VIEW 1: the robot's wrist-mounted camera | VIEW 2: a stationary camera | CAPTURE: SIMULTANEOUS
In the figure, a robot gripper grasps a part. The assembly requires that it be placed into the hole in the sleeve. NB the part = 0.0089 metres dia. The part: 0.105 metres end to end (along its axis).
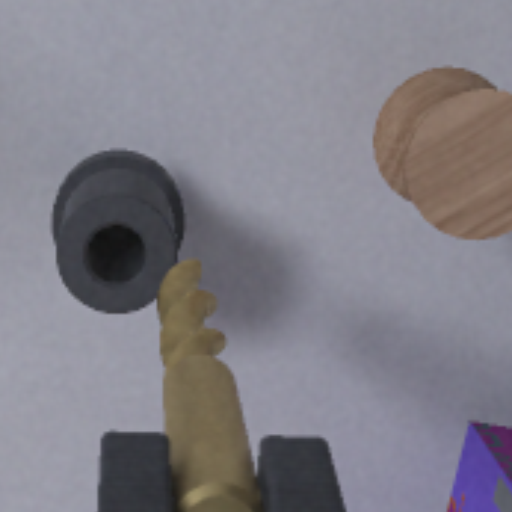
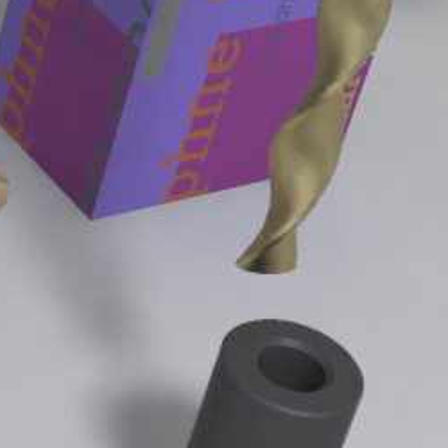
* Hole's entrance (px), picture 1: (116, 255)
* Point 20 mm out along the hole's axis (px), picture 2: (336, 244)
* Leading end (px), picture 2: (265, 264)
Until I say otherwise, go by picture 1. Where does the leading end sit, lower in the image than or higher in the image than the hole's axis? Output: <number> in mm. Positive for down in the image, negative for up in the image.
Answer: 2.8
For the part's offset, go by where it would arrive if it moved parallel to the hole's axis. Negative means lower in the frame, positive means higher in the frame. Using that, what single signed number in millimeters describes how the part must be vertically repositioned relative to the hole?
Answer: +2.8 mm
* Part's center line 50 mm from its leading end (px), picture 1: (196, 370)
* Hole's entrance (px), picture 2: (293, 364)
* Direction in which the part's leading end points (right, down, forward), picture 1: [0.03, -0.34, 0.94]
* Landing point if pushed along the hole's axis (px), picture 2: (249, 312)
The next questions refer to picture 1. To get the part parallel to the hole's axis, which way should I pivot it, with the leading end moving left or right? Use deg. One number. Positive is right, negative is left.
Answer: 0
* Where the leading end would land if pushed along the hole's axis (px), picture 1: (182, 273)
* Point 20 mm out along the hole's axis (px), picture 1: (115, 282)
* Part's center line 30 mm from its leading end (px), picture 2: (329, 78)
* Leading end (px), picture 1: (184, 284)
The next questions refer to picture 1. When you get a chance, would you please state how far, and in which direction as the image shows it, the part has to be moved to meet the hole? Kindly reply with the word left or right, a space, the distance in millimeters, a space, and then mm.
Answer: left 10.5 mm
